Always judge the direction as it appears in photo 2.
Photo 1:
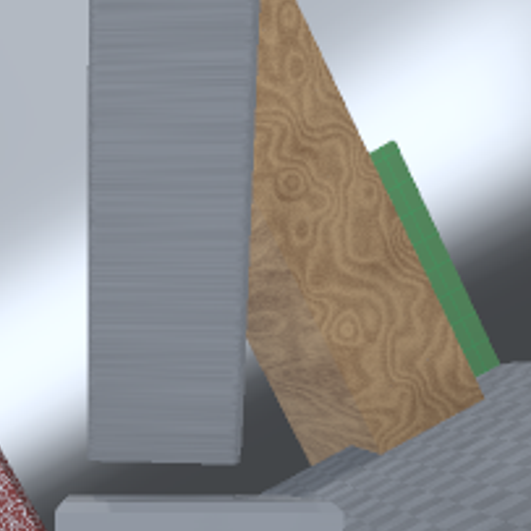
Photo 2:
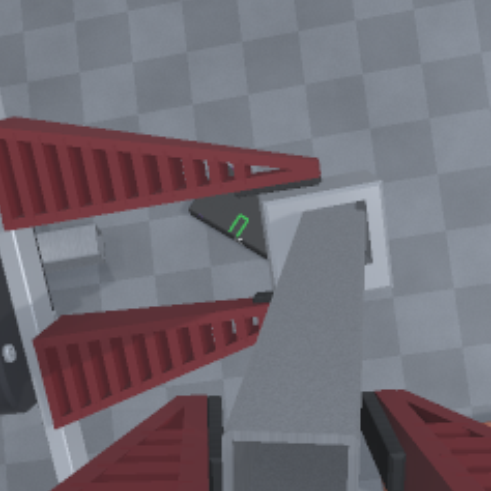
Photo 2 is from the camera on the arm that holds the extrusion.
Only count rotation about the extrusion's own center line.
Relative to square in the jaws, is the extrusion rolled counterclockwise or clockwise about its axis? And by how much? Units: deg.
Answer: 0°
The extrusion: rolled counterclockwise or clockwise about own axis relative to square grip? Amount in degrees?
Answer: 0°
